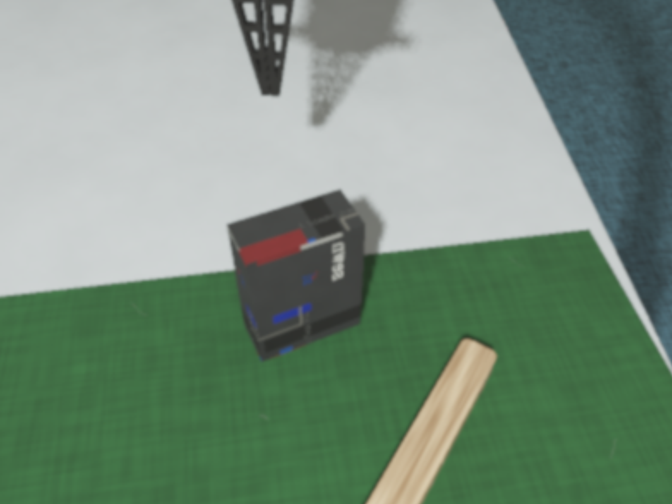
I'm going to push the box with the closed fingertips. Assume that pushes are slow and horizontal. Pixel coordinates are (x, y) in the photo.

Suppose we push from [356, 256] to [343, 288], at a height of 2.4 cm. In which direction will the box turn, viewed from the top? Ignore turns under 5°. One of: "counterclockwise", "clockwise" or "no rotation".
clockwise
